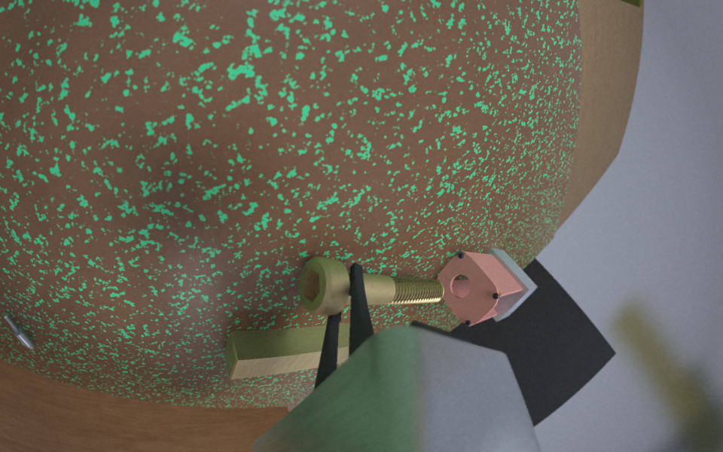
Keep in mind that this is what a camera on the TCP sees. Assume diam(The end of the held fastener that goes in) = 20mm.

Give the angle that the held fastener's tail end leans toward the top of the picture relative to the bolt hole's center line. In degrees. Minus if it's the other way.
4
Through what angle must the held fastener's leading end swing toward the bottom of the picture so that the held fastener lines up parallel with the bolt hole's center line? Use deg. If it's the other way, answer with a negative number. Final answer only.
-4
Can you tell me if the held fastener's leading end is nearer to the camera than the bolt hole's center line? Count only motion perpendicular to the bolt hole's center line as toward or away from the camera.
no
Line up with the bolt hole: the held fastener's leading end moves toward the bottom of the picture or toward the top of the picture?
up
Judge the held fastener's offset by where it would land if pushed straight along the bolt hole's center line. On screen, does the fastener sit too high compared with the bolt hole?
No
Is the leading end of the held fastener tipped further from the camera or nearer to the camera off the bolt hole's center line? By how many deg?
further, 2°
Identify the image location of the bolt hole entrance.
x=460, y=286
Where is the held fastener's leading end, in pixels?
x=434, y=291
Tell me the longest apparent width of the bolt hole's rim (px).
24 px
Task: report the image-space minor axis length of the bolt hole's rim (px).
20 px
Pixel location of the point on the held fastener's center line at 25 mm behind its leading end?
x=416, y=290
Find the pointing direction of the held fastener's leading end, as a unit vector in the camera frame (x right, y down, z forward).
[0.75, 0.19, 0.64]
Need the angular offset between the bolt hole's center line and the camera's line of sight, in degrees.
28°
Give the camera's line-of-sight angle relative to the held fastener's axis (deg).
32°
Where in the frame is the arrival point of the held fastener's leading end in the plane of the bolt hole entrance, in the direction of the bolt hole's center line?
x=451, y=289
